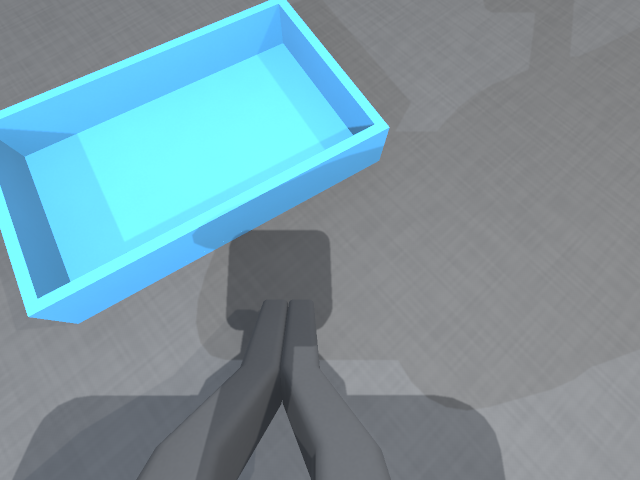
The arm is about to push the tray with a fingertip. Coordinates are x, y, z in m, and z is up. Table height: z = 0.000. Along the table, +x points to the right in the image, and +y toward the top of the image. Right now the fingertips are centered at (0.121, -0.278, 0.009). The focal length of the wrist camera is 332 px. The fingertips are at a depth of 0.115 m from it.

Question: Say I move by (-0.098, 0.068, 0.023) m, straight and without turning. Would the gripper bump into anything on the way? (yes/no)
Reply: yes
